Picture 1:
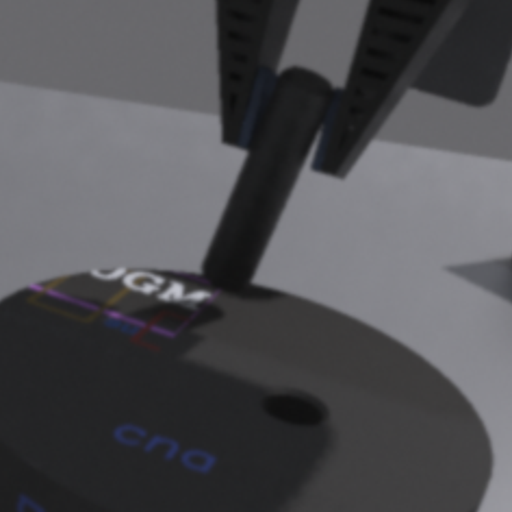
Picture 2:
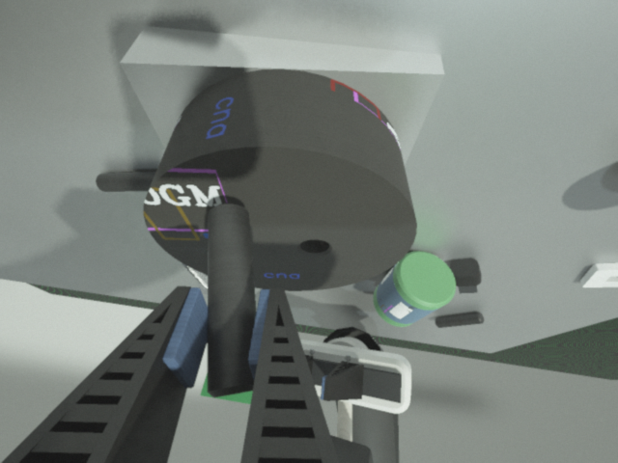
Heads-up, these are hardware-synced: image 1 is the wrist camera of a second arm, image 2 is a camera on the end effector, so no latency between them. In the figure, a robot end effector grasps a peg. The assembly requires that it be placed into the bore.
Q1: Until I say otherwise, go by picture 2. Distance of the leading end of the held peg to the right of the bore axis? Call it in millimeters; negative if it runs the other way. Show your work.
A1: Tip at (228, 211), bore at (314, 248)
Gap along the axis ≈ 6.1 mm
Pushed straight in, it lands at (232, 195)
Its miss has a component of 85.3 px to the left
Scale that way ≈ 2.82 px/mm
Offset = 85.3 / 2.82 = 30.2 mm
Answer: -30.2

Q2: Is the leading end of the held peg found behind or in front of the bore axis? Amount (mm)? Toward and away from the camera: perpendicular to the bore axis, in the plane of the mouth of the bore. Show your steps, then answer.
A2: Picture 2: tip at (228, 211), bore at (314, 248)
Picture 1: tip at (223, 280), bore at (293, 405)
Let g be the gap along the axis, d the offset away from picture 2's camera, and s the offset to the right in picture 2
s ≈ -30.2 mm
In picture 2 it looks -10.6 mm out along the axis: 0.88 g + 0.48 d + 0.07 s = -10.6
In picture 1 it looks 22.1 mm out along the axis: 0.88 g - 0.46 d - 0.12 s = 22.1
Solving: g = 6.0 mm, d = -28.7 mm
Answer: 28.7 mm in front

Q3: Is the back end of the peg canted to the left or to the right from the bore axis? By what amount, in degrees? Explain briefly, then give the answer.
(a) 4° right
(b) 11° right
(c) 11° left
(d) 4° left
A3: Tip at (228, 211)
30 mm back along its center line: (232, 312)
If it were straight, that would be at (207, 312)
The difference has a component of 23.8 px to the right
At about 4.22 px/mm, that's 23.8 / 4.22 = 5.6 mm
Its back end leans asin(5.6 / 30) = 11° that way, so its tip points to the left
Answer: b
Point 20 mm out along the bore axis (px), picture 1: (319, 310)
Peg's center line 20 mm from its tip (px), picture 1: (257, 201)
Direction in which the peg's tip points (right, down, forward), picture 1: [-0.34, 0.76, 0.56]
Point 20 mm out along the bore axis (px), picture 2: (314, 295)
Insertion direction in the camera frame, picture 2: [0.02, -0.85, 0.52]
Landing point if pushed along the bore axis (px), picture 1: (217, 305)

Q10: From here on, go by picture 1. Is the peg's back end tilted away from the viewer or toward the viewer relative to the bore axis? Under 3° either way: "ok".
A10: Toward
